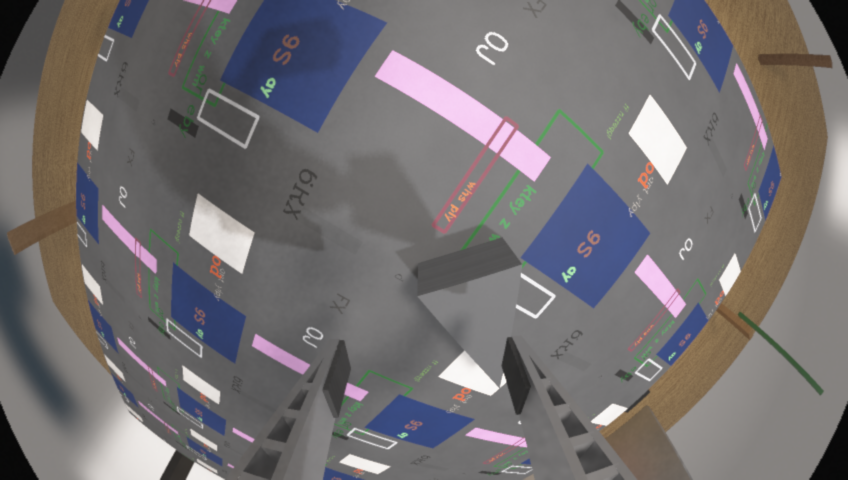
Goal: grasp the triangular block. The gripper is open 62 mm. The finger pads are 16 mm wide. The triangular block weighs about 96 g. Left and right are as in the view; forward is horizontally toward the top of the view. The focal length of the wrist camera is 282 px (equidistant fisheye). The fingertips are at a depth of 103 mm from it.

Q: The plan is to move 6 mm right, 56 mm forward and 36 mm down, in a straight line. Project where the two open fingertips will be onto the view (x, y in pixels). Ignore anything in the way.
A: (365, 195) and (509, 193)

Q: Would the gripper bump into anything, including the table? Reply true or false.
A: false

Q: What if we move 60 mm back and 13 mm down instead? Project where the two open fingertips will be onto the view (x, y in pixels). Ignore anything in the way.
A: (370, 411) and (480, 409)

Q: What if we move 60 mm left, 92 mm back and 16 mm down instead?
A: (292, 423) and (379, 433)
